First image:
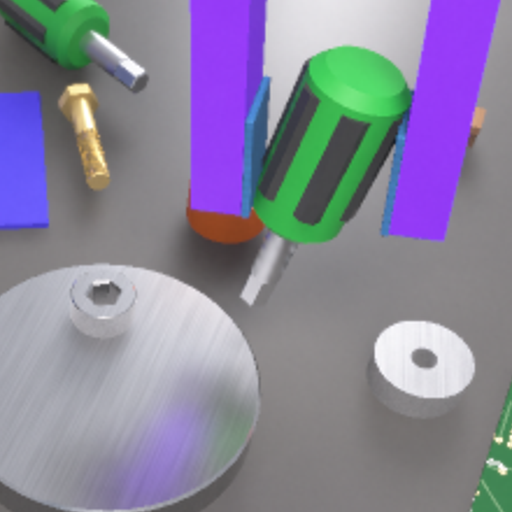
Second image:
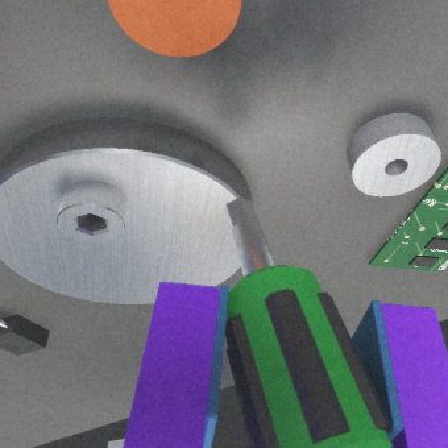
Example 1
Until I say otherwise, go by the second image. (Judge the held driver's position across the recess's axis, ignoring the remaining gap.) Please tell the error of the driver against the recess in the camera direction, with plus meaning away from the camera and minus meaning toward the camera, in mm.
-13.3 mm
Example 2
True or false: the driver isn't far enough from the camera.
True
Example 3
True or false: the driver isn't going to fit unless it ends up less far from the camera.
False
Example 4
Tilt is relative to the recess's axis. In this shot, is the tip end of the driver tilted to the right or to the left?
It's tilted to the left.
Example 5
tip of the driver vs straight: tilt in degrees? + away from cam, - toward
+7.1°
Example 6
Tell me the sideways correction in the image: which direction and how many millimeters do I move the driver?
Left, 41.9 mm
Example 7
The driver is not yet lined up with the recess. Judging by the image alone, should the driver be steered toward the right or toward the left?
Toward the left
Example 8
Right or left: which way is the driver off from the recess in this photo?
It's off to the right.
